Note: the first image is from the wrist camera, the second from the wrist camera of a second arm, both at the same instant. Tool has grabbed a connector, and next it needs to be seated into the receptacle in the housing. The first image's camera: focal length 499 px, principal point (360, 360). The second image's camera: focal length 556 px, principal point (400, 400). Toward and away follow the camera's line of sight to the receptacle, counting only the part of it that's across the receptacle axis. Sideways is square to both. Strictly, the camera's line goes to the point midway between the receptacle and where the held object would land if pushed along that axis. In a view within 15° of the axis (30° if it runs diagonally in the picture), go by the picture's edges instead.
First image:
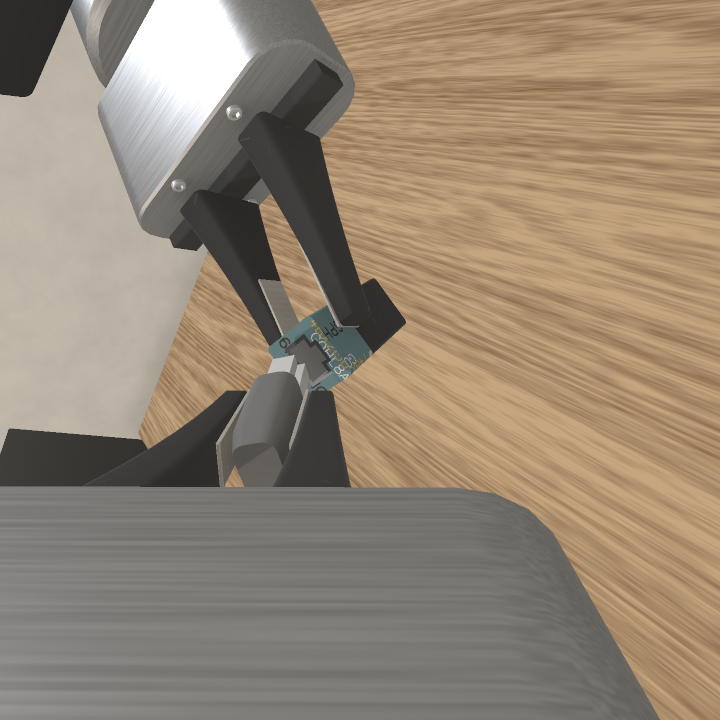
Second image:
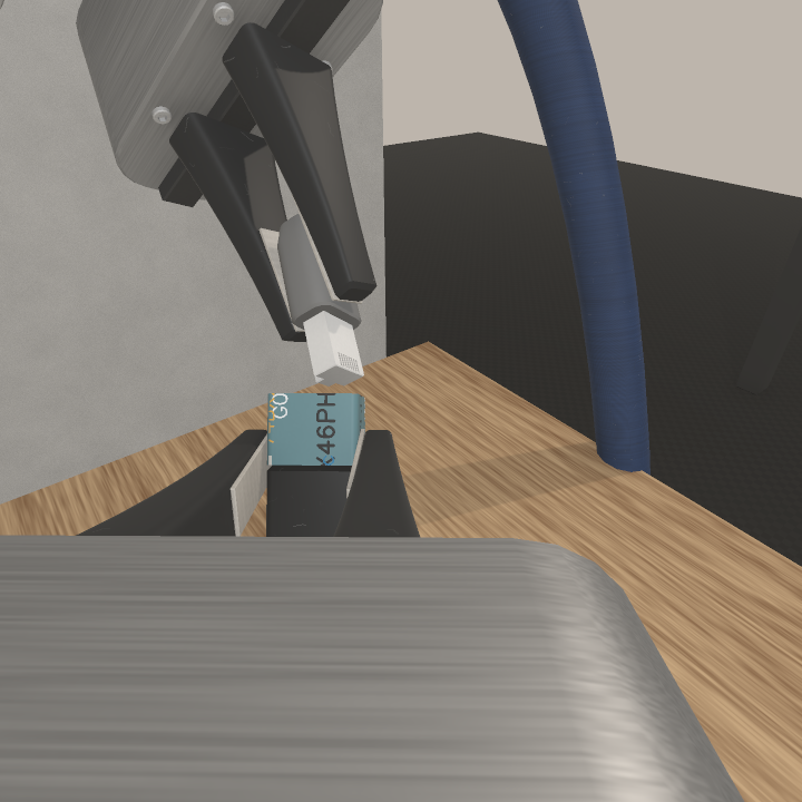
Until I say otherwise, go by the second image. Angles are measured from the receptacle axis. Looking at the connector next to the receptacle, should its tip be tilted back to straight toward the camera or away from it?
Its tip should be tilted back away from the camera.
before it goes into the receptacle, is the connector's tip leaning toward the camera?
yes
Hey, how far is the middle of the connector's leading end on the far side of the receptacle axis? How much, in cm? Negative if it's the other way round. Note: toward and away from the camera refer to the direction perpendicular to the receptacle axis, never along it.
-0.10
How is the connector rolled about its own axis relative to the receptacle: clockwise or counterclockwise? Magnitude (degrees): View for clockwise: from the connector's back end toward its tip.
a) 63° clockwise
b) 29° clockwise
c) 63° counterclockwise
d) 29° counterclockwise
b
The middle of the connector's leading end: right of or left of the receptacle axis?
Right
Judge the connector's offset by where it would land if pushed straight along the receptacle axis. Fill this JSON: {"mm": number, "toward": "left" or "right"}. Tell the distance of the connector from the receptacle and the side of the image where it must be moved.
{"mm": 4.8, "toward": "left"}
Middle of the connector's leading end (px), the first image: (289, 373)
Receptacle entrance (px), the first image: (308, 360)
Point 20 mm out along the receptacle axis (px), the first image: (271, 388)
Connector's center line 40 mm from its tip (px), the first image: (264, 460)
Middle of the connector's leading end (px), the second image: (340, 376)
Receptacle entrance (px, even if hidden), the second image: (319, 395)
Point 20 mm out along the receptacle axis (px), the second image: (320, 314)
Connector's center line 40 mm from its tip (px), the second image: (310, 243)
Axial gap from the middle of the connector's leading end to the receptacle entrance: 0.48 cm
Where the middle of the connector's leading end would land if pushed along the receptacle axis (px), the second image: (339, 395)
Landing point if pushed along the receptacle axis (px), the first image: (297, 367)
